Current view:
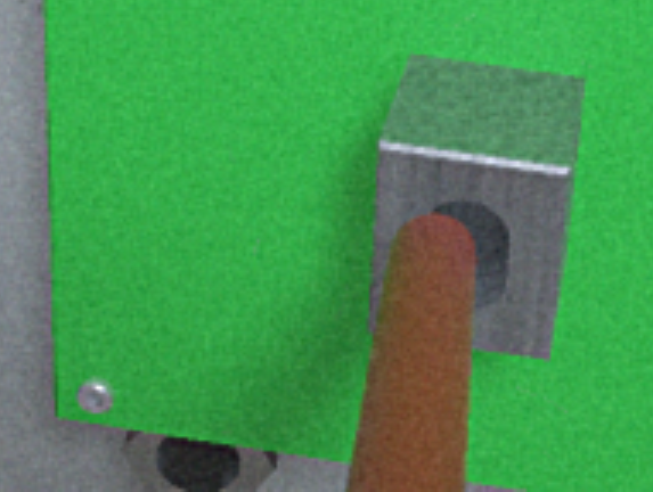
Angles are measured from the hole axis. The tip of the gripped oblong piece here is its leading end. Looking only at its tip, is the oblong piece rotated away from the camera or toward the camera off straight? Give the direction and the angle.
Away from the camera, 19°
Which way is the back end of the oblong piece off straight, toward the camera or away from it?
Toward the camera, by 19°.
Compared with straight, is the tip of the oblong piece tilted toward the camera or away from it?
The tip is tilted 19° away from the camera.
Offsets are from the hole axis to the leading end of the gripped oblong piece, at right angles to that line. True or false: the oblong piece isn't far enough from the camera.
True
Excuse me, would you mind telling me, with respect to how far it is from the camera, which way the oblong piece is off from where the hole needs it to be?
Too near the camera
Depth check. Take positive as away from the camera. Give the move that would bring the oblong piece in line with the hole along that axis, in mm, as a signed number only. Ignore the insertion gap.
+1.3
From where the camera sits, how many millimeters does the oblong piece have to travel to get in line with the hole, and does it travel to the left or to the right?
2.5 mm, to the right
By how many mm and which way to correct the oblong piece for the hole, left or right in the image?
2.5 mm right
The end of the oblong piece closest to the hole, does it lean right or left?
It leans left.
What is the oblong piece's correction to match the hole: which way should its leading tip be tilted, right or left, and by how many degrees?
Right, 4 degrees
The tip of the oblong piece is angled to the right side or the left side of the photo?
It is angled to the left side.
